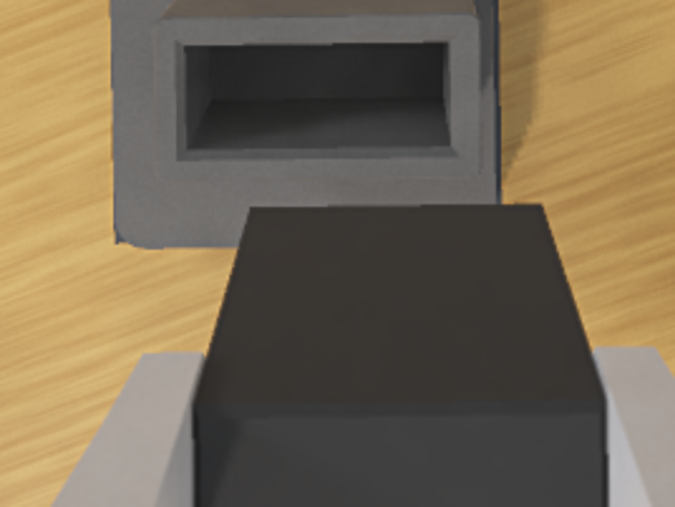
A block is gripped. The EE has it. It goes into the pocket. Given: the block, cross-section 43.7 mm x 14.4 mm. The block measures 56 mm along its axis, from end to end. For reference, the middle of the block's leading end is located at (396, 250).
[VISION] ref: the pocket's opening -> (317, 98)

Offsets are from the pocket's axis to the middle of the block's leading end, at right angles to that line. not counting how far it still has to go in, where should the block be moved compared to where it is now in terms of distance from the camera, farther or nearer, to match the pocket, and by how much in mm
nearer, 10.8 mm
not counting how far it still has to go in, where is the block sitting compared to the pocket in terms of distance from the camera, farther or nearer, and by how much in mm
farther, 10.8 mm
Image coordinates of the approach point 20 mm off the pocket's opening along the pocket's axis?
(310, 134)
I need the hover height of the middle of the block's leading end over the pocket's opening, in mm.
36.9
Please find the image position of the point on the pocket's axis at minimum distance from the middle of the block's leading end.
(302, 170)
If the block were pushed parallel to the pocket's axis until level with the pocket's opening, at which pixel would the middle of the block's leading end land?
(395, 165)
